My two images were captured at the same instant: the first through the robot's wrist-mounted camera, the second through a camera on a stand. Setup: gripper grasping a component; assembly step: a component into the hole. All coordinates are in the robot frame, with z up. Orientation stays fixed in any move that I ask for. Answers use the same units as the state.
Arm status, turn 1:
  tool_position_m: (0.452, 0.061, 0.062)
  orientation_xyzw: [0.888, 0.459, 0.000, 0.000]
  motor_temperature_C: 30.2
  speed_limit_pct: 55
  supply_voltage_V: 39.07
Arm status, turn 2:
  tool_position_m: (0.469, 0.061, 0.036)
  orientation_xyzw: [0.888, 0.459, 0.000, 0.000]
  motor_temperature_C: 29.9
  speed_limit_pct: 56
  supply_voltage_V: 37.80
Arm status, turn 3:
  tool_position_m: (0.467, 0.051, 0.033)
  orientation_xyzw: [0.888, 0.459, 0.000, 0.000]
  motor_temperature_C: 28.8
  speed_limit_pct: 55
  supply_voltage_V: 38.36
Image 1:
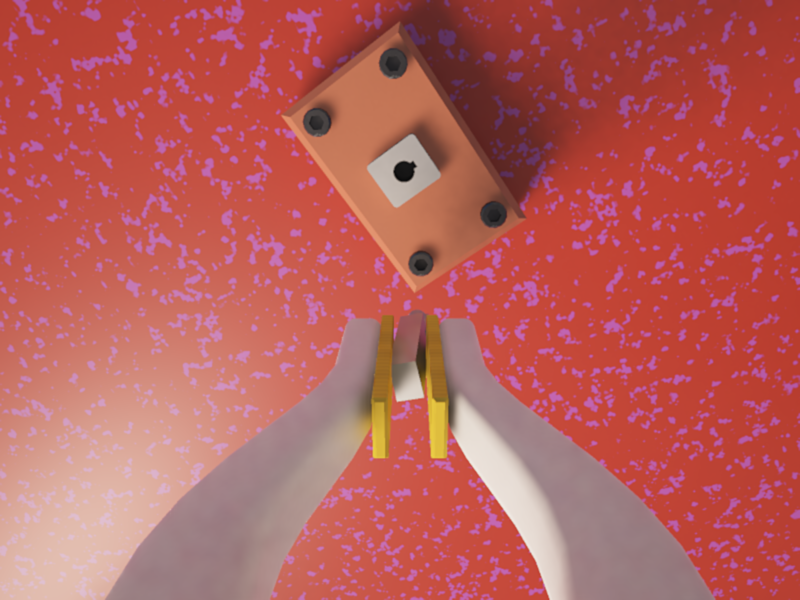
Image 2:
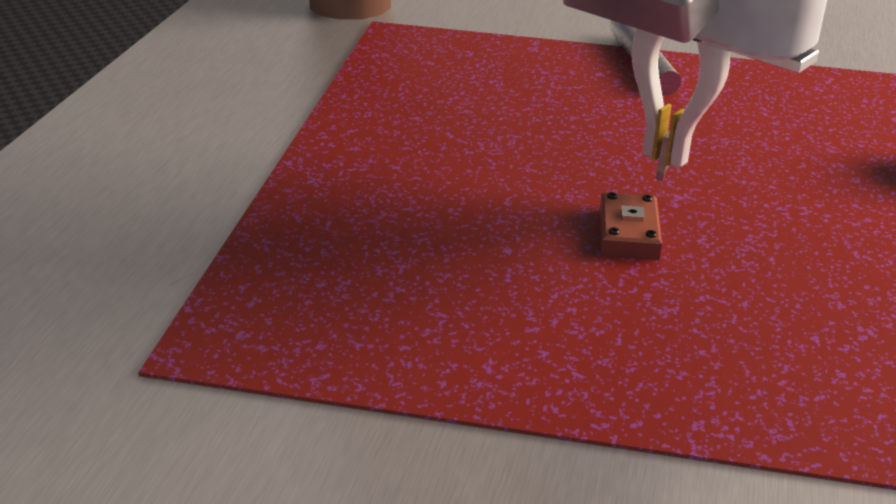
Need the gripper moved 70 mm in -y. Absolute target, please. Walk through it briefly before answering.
Now at (0.467, 0.051, 0.033)
Move by (0.000, -0.070, 0.000)
x: 0.467 + 0.000 = 0.467
y: 0.051 - 0.070 = -0.019
z: 0.033 + 0.000 = 0.033
Final answer: (0.467, -0.019, 0.033)
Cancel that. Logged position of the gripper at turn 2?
(0.469, 0.061, 0.036)
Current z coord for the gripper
0.033
